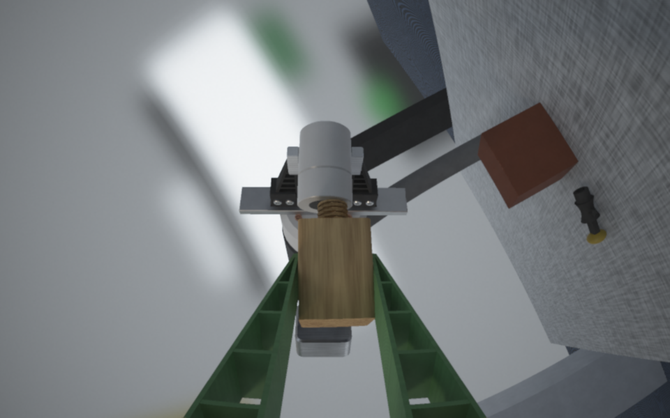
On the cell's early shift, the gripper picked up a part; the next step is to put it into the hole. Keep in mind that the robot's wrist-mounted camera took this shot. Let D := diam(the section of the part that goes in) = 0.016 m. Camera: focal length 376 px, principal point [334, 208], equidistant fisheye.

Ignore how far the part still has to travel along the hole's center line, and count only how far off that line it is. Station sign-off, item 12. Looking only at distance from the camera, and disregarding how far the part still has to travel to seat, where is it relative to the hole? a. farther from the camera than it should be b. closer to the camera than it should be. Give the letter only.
b

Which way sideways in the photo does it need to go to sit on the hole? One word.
left

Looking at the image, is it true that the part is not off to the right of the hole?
No

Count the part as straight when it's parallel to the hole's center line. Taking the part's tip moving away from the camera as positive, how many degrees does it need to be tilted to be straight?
-6°

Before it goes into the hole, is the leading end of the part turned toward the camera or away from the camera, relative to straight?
away
